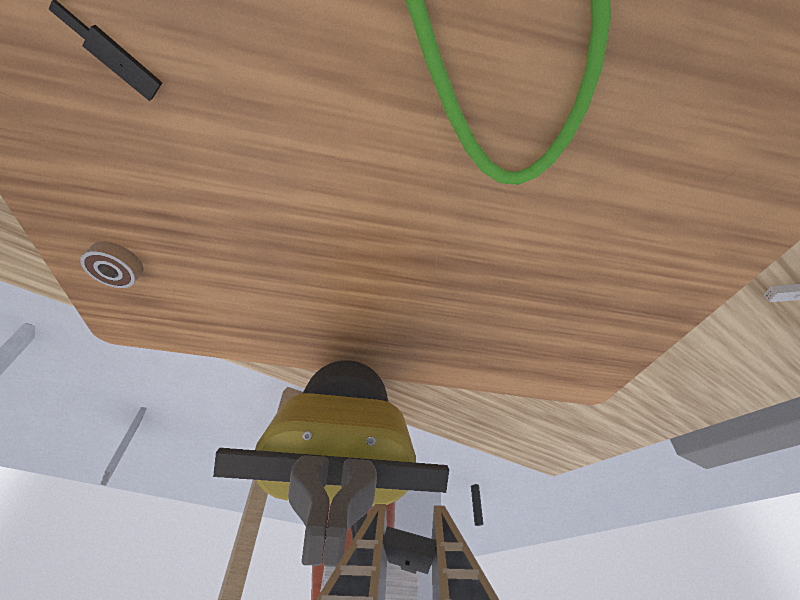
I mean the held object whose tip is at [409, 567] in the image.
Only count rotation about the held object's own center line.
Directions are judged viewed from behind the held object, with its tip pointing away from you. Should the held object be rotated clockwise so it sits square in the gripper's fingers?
No
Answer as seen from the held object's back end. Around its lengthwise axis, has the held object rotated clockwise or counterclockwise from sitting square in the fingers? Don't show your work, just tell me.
Clockwise
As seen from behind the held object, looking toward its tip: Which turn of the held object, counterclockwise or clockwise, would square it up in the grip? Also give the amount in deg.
Counterclockwise, 12°
